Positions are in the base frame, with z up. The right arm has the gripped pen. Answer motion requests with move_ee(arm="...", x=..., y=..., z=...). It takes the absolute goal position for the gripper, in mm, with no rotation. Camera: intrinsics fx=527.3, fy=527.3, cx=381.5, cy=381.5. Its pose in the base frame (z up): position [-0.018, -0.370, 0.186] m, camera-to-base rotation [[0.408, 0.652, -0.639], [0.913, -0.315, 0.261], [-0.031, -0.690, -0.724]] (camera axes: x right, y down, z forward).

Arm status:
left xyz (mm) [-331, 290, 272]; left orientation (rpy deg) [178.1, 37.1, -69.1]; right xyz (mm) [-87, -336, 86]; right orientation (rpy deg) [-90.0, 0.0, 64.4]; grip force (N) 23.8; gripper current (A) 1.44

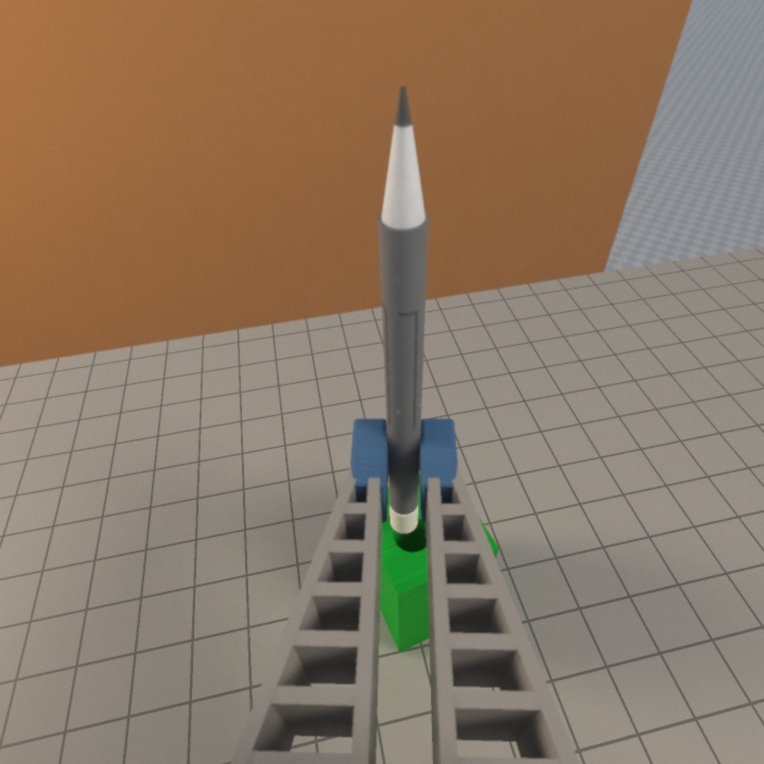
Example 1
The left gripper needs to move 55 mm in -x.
move_ee(arm="left", x=-386, y=290, z=272)

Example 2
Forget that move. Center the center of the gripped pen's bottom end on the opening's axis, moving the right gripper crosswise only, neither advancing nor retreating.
move_ee(arm="right", x=-84, y=-335, z=86)
